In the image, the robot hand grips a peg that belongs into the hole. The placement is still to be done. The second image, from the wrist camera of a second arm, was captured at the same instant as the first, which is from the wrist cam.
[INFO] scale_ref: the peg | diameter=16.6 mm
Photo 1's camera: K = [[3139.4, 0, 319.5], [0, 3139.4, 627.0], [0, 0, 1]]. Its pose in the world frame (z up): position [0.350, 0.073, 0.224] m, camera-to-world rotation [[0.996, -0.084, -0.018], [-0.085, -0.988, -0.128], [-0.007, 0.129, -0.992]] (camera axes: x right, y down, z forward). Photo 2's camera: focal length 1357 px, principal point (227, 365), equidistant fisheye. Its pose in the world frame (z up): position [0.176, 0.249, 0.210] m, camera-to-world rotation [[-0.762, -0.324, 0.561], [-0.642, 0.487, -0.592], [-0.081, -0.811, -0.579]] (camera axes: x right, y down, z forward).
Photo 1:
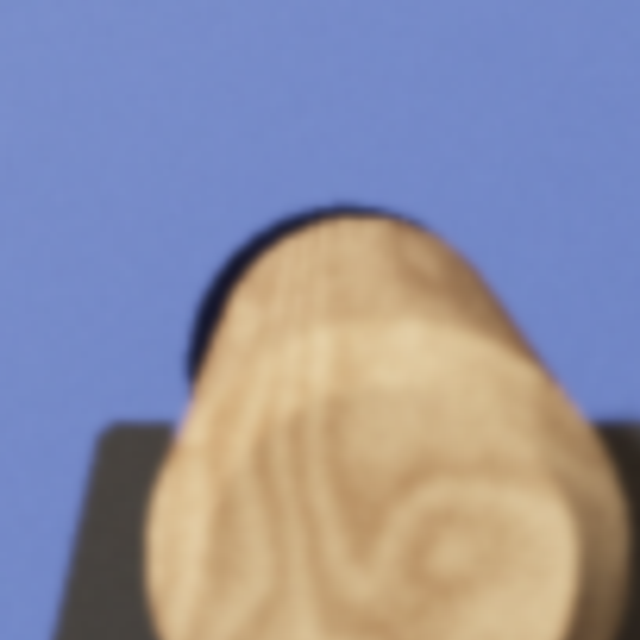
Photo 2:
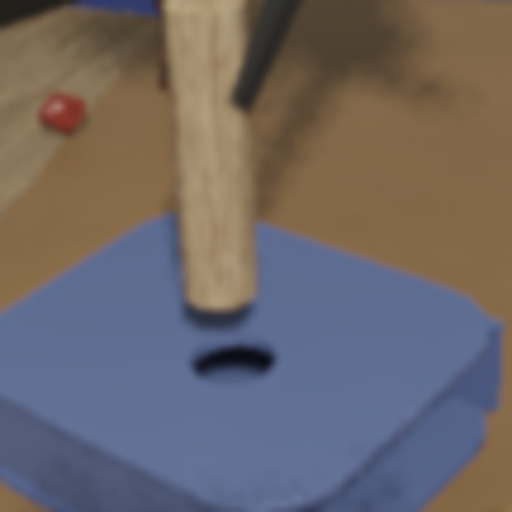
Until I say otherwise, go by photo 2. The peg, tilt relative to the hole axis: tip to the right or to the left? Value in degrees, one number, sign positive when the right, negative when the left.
-2
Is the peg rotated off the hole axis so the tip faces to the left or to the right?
Left
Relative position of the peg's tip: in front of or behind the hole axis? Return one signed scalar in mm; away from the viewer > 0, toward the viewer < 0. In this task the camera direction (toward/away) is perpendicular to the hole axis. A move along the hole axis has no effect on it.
0.2
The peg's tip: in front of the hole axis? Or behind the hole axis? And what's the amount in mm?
Behind, 0.2 mm
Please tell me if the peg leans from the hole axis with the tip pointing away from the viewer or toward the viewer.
Toward
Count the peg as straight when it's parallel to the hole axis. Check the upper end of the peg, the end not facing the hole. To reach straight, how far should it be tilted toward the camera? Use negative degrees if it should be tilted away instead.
2°
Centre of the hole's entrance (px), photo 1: (346, 366)
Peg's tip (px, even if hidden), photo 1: (364, 365)
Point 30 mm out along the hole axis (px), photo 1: (347, 393)
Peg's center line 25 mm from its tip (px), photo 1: (371, 416)
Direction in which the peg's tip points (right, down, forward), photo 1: [0.00, -0.18, 0.98]
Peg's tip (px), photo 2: (221, 297)
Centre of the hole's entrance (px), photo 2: (233, 359)
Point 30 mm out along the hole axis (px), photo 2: (222, 246)
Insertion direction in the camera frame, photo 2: [0.08, 0.81, 0.58]
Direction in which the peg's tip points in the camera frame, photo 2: [0.05, 0.84, 0.55]
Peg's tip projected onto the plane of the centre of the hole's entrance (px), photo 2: (227, 359)
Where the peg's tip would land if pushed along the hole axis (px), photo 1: (362, 352)
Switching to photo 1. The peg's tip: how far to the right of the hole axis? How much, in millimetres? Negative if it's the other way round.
1.0
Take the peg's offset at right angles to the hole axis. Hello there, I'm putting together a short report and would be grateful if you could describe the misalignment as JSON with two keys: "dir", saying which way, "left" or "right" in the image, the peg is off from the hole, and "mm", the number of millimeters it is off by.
{"dir": "right", "mm": 1.0}
